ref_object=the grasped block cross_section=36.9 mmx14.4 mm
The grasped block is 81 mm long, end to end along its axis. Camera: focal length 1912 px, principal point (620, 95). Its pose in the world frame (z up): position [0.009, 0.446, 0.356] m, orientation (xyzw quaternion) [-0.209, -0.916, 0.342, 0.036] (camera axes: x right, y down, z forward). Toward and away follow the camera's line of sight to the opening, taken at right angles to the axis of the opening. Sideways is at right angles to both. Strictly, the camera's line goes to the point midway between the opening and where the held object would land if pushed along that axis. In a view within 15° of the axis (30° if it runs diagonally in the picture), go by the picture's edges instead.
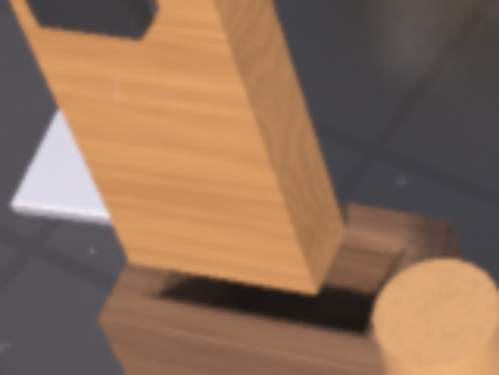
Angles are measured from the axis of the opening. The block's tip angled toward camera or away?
toward
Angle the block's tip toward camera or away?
away
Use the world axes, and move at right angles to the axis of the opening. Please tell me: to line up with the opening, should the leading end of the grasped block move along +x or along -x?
-x
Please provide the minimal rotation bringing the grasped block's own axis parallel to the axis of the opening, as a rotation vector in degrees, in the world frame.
[-4, 0, 0]
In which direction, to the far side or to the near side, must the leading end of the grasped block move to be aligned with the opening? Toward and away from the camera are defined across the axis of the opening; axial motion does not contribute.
Near side
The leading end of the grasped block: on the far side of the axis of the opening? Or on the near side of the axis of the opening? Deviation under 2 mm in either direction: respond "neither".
Far side
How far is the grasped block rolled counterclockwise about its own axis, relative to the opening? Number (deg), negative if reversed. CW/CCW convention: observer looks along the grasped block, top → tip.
0
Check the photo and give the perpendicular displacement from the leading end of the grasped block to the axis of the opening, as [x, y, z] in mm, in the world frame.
[-5.0, 4.3, 0.0]
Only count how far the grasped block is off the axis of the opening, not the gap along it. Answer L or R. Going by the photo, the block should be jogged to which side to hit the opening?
R
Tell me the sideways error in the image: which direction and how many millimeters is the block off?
Left, 5 mm
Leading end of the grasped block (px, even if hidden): (238, 249)
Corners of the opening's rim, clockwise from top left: (194, 211), (396, 247), (363, 328), (155, 288)
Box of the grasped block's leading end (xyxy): [135, 207, 342, 292]
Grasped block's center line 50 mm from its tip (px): (163, 56)
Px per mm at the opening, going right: 5.6
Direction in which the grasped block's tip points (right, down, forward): [0.10, 0.69, 0.72]
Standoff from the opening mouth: 4 mm
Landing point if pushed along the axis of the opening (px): (243, 261)
